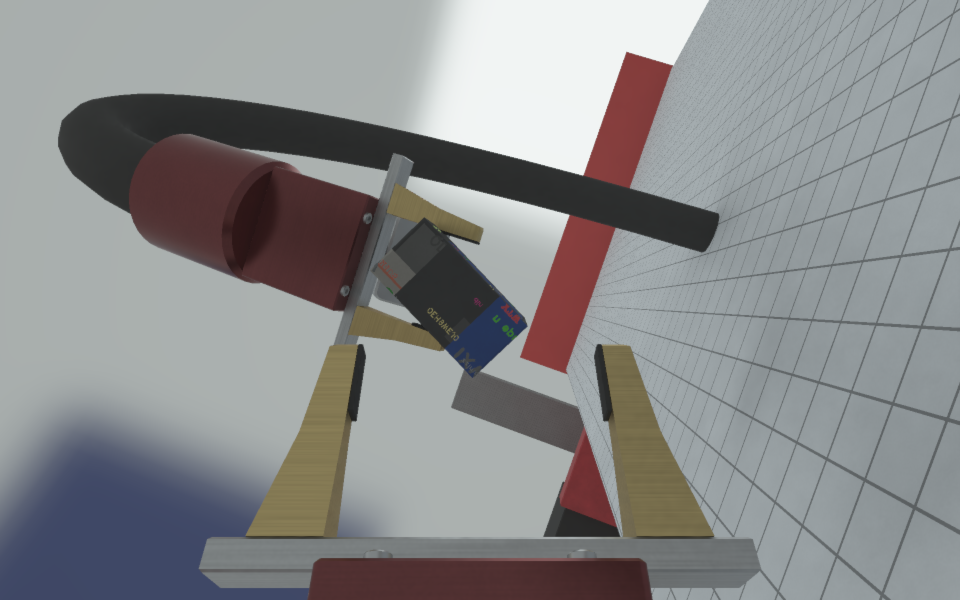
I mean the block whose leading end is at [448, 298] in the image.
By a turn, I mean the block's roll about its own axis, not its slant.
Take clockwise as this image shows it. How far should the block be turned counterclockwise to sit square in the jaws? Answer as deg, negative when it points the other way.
+28

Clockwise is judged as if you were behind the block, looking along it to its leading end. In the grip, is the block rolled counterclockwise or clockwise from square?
counterclockwise

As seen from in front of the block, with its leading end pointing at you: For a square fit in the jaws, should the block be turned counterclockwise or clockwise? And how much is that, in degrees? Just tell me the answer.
28° counterclockwise

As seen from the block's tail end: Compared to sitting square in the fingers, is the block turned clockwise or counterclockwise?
counterclockwise

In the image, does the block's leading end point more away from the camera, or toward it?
toward
